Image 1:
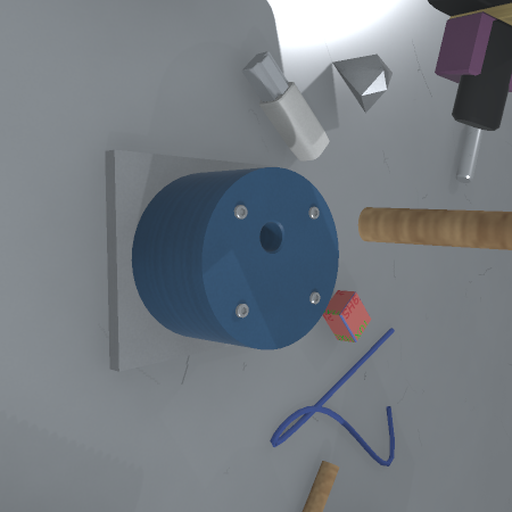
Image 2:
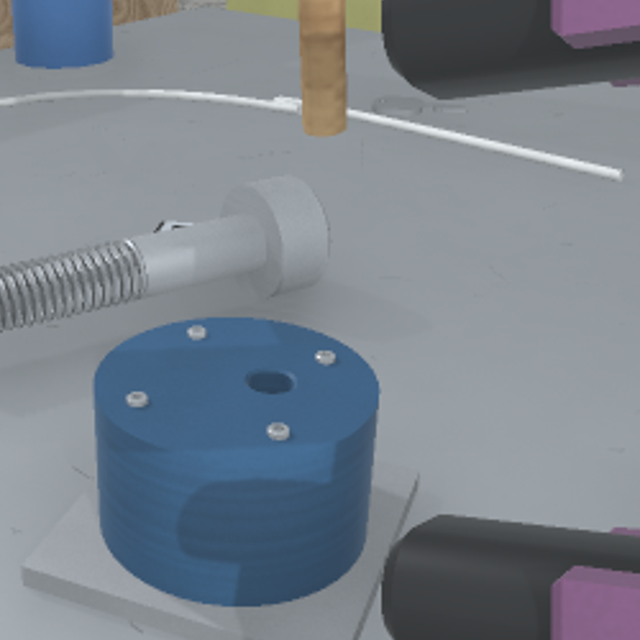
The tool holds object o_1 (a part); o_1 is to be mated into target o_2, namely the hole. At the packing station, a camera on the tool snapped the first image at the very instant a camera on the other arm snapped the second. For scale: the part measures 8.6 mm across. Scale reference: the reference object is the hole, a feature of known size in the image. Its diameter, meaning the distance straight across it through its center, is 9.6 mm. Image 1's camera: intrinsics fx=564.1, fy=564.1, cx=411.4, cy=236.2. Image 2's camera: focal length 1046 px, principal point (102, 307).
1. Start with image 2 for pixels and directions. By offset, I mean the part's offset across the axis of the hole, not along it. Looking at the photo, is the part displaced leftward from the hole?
No
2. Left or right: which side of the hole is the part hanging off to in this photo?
right
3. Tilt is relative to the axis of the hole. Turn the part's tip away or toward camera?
toward
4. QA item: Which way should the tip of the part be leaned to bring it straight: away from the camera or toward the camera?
The tip should be leaned 7° toward the camera.
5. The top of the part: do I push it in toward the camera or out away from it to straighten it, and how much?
Out away from the camera, 7 degrees
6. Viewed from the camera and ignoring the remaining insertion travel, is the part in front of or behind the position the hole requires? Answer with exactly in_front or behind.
behind
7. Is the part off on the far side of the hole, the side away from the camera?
Yes
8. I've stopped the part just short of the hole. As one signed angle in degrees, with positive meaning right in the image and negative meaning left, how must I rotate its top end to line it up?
4°
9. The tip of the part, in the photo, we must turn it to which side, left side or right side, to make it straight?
left
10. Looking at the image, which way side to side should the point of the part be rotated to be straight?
Left
